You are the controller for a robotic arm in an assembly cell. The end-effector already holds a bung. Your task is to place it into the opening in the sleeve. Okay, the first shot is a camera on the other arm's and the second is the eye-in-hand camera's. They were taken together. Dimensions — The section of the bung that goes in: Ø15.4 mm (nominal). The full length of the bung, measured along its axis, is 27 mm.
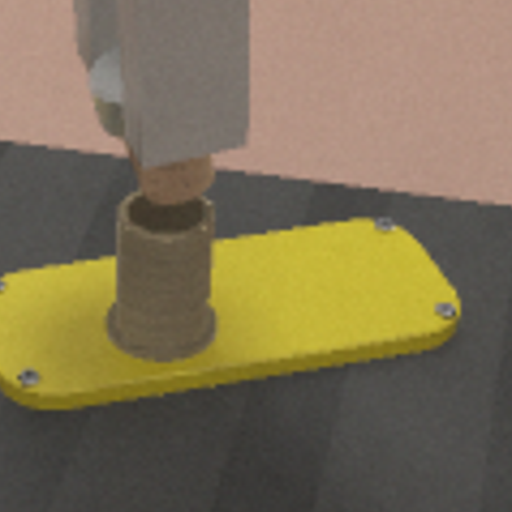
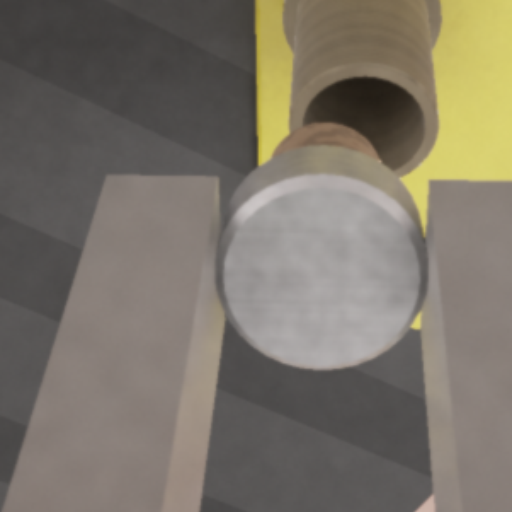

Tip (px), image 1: (178, 181)
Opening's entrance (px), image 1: (166, 210)
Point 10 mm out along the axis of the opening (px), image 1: (168, 167)
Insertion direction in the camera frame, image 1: [0.05, 0.73, 0.68]
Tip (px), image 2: (324, 177)
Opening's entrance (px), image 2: (363, 128)
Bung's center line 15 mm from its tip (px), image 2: (323, 228)
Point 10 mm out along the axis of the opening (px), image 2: (364, 176)
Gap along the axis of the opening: 9.8 mm
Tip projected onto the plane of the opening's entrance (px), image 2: (325, 130)
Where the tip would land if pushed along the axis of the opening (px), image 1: (176, 223)
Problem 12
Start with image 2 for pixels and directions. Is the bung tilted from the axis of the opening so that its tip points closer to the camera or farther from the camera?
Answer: Farther
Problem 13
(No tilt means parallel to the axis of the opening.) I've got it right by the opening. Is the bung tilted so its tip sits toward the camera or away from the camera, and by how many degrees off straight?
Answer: Tip away from the camera, 16°
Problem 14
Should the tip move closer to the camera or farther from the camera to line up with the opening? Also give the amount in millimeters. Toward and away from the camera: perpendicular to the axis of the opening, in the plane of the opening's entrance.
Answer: 0.4 mm closer
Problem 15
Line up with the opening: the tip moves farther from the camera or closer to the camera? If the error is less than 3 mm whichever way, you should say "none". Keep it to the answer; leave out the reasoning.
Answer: none
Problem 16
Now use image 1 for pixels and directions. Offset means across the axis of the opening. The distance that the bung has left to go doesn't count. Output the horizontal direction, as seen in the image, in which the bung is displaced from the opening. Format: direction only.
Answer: right
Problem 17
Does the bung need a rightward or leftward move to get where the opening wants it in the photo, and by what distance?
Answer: Leftward, 2.0 mm
